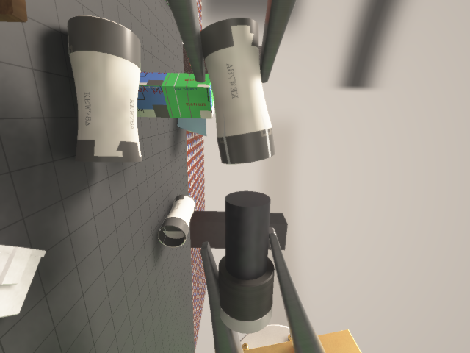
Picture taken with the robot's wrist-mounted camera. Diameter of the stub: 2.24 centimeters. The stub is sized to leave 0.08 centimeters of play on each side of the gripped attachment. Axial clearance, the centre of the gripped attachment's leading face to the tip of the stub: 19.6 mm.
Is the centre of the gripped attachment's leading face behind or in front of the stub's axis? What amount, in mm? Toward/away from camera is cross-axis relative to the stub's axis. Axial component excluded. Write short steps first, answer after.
Leading end at (248, 157), stub at (247, 198)
Gap along the axis ≈ 19.6 mm
Pushed straight on, it lands at (247, 195)
Its miss has a component of 2.8 px away from the viewer
Scale that way ≈ 0.68 px/mm
Offset = 2.8 / 0.68 = 4.1 mm
Answer: 4.1 mm behind

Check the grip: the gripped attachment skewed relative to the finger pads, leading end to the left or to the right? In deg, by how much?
10° right

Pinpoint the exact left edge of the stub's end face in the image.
(225, 197)

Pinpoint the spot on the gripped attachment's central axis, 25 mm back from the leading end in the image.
(239, 104)

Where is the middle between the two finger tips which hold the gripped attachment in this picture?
(231, 77)

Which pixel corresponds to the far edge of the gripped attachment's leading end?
(248, 153)

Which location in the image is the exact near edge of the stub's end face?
(247, 206)

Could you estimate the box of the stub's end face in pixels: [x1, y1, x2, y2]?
[225, 191, 270, 206]

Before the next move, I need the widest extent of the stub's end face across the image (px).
45

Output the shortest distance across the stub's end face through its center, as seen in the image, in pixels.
16

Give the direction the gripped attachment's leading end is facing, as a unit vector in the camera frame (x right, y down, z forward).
[0.18, 0.95, 0.25]

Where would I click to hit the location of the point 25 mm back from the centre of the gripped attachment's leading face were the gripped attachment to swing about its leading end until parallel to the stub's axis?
(249, 103)
